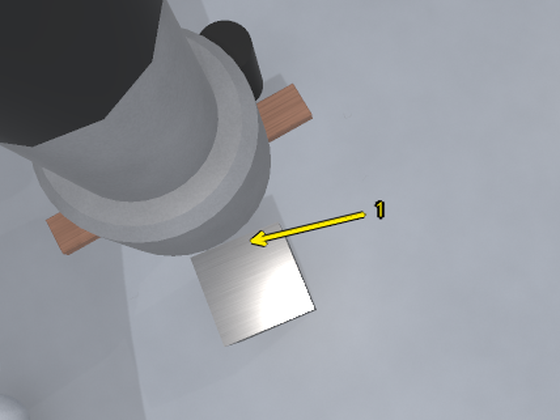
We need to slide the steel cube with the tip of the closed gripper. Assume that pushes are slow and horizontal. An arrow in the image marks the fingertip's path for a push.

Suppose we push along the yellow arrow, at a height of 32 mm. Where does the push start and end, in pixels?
From (362, 214) to (253, 241)

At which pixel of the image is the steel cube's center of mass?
(258, 285)

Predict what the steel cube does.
It slides, and turns counterclockwise by about 35° (seen from above).
